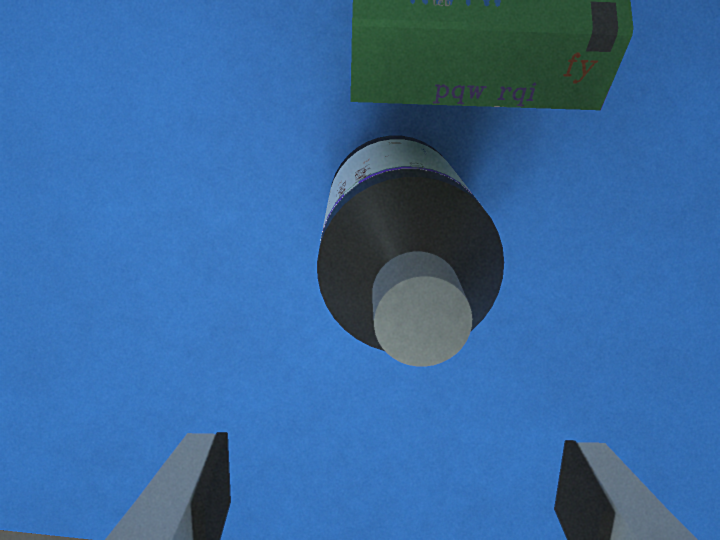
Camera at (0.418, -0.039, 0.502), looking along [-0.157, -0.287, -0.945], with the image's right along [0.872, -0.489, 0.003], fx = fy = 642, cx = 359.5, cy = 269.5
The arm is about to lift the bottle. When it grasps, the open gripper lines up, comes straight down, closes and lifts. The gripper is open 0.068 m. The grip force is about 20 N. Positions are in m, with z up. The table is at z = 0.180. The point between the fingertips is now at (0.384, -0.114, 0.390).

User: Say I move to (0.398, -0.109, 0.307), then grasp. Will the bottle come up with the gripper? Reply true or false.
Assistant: true

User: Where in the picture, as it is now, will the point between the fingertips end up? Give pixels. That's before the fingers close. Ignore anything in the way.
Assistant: (411, 280)

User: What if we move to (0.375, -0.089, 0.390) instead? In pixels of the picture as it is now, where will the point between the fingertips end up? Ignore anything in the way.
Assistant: (292, 393)

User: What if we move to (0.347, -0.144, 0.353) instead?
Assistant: (321, 520)

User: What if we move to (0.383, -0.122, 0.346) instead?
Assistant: (394, 393)

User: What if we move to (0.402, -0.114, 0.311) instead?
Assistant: (429, 293)
